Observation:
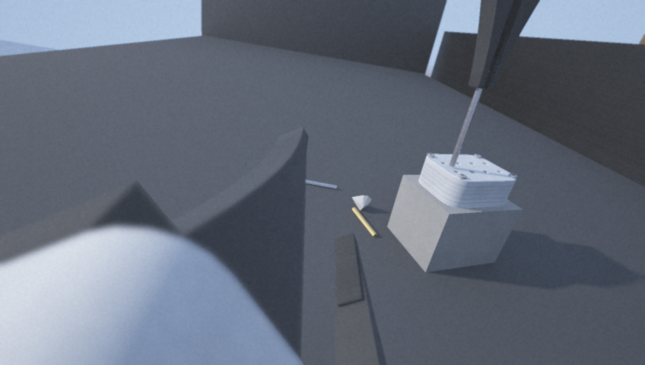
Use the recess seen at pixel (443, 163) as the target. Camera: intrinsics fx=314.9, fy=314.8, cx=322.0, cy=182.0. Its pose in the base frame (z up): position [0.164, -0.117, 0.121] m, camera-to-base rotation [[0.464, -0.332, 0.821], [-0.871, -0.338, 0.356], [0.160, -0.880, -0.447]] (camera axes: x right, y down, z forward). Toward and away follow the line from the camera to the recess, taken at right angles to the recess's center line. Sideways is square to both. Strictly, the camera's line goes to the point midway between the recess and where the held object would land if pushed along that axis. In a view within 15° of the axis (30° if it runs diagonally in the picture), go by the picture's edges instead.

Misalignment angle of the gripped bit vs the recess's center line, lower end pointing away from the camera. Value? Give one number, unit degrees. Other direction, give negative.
-1
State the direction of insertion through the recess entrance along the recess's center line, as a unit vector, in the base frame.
[0.00, 0.00, -1.00]
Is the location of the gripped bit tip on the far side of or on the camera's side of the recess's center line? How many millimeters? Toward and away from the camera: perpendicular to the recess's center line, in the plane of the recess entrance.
Hard to tell from this view: somewhere between 14 mm to the camera's side and 3 mm to the camera's side. A closer look or another angle would help.
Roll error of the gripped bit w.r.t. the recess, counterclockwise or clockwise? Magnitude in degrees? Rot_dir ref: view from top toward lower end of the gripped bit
Can't tell exactly from this view: probably between 54 degrees clockwise and 20 degrees counterclockwise. A closer look or another angle would help.
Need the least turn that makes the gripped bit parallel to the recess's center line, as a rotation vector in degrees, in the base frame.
[1, -1, 0]
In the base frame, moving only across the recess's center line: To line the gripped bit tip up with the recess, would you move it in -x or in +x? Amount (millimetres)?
Unclear from this view: somewhere between 1 mm -x and 9 mm +x. A closer look or another angle would help.
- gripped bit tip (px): (451, 166)
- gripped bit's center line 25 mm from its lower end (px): (463, 133)
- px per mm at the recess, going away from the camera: 0.4
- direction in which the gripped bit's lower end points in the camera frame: [-0.15, 0.89, 0.43]
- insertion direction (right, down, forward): [-0.16, 0.88, 0.45]
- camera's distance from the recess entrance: 25.8 cm
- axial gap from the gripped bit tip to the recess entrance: 1 mm
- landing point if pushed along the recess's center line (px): (451, 167)
